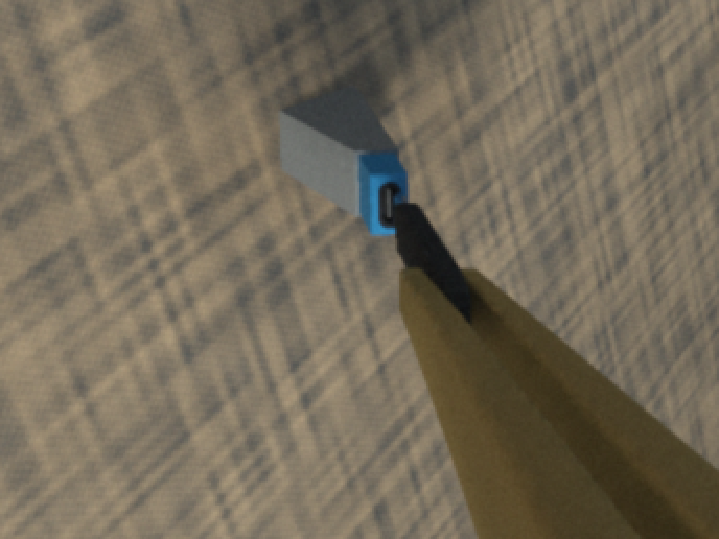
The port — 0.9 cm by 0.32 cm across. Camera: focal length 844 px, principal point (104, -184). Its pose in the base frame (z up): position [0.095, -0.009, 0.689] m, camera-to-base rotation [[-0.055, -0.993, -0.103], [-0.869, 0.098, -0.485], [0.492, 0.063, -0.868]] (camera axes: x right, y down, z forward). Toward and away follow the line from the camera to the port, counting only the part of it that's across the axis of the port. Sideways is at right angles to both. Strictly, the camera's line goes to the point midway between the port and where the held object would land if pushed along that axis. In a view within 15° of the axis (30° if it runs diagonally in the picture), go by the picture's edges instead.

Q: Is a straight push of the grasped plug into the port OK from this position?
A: No. Tilt the grasped plug's back end 8° away from the camera, pivoting on its tip. Turn it 2° counterclockwise, as seen from its back end. Move the grasped plug 0.9 mm left. Then guide it straight in.
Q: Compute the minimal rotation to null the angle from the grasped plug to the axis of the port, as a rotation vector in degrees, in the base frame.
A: [4, -6, 3]
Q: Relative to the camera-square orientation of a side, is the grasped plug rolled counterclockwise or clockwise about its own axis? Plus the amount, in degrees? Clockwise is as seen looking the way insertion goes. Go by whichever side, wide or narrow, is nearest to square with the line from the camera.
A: Clockwise, 30°
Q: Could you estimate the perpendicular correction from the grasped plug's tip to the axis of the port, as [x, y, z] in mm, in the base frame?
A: [-0.2, 0.8, -0.5]
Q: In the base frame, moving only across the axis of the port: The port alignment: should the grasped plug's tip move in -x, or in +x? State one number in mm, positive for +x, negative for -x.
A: -0.2
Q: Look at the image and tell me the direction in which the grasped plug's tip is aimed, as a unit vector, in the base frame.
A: [-0.12, -0.55, -0.82]
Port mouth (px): (390, 205)
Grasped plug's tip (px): (398, 211)
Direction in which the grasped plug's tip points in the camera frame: [0.08, 0.02, 1.00]
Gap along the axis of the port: 3.0 mm
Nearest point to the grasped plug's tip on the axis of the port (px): (394, 213)
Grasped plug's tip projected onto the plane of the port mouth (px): (394, 204)
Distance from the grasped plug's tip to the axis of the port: 1.0 mm
